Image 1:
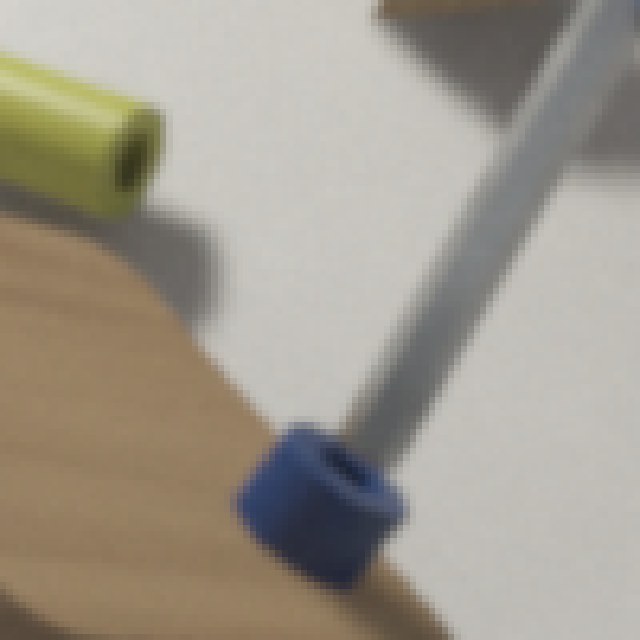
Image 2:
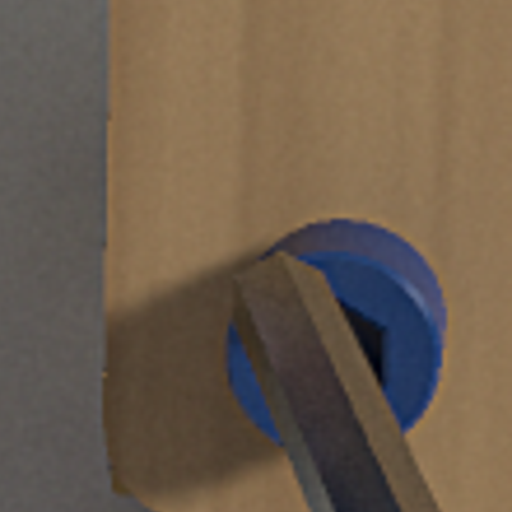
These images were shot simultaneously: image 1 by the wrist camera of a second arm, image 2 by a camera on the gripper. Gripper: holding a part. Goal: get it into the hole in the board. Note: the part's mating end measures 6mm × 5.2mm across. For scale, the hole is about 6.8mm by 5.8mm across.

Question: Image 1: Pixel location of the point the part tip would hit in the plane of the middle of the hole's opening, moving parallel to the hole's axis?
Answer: (340, 487)
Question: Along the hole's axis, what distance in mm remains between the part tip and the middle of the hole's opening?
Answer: 3.3 mm
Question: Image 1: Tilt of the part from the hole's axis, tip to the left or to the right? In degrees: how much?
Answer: 9.3° right
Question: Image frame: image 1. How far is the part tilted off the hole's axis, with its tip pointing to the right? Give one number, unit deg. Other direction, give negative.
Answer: 9.3
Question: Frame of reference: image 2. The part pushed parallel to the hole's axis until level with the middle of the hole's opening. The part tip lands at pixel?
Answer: (282, 279)
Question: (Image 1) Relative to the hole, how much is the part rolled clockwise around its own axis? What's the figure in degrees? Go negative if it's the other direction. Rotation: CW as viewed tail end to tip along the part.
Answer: -0.1
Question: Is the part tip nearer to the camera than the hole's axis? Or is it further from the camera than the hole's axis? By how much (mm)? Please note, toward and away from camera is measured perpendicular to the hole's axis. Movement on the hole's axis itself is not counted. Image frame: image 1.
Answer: 5.8 mm nearer
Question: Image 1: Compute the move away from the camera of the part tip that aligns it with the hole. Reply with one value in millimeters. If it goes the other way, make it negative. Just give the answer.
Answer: 5.8
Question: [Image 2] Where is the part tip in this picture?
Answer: (276, 294)
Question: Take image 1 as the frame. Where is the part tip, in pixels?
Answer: (363, 457)
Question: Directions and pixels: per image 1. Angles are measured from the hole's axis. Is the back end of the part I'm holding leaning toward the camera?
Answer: No.
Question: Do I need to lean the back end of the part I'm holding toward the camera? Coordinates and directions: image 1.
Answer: Yes.
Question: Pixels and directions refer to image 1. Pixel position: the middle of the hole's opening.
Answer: (350, 469)
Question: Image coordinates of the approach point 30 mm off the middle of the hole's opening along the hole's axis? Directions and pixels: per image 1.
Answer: (568, 197)
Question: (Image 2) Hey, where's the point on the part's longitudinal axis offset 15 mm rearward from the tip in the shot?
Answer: (326, 405)
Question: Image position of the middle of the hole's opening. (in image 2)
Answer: (332, 357)
